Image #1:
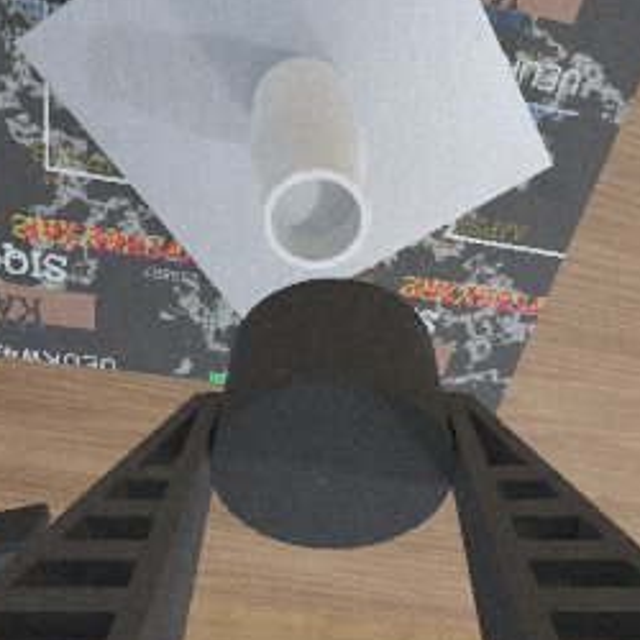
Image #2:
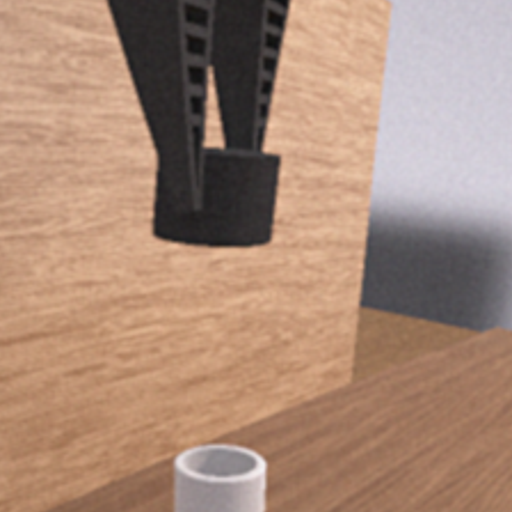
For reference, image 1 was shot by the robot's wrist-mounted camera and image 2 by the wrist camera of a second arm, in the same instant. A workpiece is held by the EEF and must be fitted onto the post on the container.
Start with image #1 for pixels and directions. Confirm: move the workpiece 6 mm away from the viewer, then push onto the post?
Not yet. Swing the workpiece's tail end 4 degrees to the right and 3 degrees toward the viewer, pivoting on its leading end. Then make that move, and slide it straight on.
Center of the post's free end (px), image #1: (316, 221)
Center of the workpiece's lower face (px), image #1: (332, 361)
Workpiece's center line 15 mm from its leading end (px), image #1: (332, 424)
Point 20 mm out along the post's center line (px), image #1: (320, 257)
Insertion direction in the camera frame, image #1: [-0.07, -0.53, 0.84]
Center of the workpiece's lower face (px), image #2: (211, 236)
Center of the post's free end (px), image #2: (220, 461)
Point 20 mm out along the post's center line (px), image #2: (222, 400)
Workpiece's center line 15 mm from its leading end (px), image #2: (216, 184)
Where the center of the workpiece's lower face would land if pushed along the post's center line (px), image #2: (202, 459)
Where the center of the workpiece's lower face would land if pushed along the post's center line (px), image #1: (313, 200)

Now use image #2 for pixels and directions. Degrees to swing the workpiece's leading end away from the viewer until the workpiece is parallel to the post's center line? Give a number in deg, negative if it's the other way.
-5
